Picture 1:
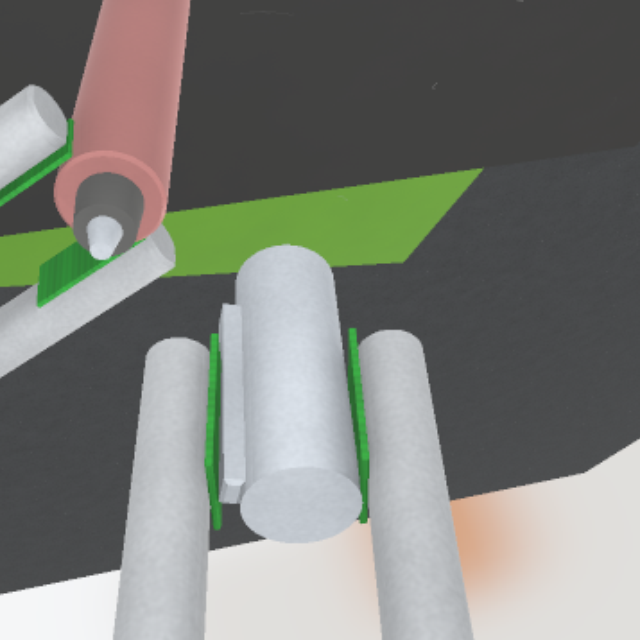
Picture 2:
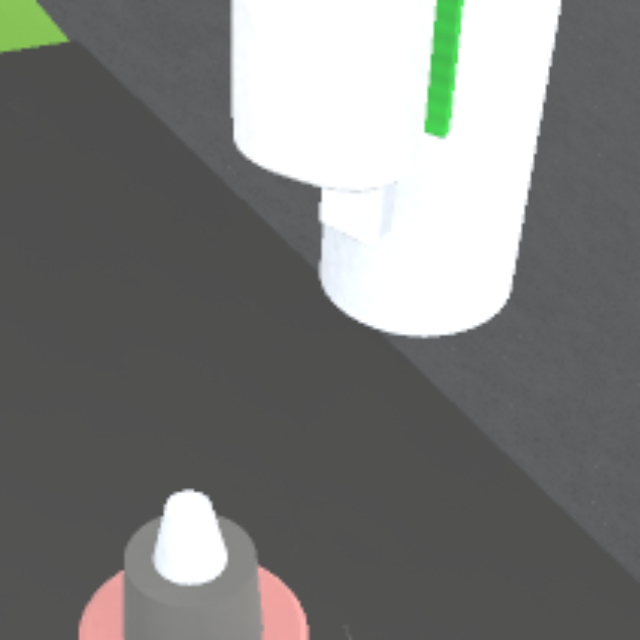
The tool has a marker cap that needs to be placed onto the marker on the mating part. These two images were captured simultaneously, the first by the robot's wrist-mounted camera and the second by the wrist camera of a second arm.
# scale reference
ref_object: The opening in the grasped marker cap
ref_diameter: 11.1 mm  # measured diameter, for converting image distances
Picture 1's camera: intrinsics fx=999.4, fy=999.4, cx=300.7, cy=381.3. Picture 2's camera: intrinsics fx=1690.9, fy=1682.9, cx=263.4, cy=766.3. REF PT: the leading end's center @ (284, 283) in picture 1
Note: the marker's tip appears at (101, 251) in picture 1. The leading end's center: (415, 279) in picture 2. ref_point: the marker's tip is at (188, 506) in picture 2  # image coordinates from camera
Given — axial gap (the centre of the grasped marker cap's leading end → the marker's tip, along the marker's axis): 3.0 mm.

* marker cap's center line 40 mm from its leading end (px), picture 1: (301, 503)
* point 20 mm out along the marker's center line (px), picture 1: (83, 345)
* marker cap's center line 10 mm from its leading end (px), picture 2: (429, 157)
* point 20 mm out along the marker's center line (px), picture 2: (178, 258)
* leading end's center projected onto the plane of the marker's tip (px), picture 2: (412, 312)
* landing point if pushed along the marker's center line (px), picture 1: (284, 270)

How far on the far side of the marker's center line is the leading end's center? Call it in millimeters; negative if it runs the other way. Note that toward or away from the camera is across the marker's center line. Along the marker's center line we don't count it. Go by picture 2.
21.3

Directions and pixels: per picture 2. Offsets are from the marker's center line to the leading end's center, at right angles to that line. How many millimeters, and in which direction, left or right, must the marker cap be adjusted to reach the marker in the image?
15.4 mm, left

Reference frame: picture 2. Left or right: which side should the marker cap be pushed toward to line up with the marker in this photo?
left

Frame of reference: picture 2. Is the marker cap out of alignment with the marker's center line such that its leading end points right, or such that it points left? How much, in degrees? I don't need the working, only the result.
left, 1.3°

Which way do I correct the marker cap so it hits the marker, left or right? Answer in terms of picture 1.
left

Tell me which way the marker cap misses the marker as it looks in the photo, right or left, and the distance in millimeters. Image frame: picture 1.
Right, 26.3 millimeters

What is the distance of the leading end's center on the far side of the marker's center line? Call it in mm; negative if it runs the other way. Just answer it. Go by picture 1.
0.5
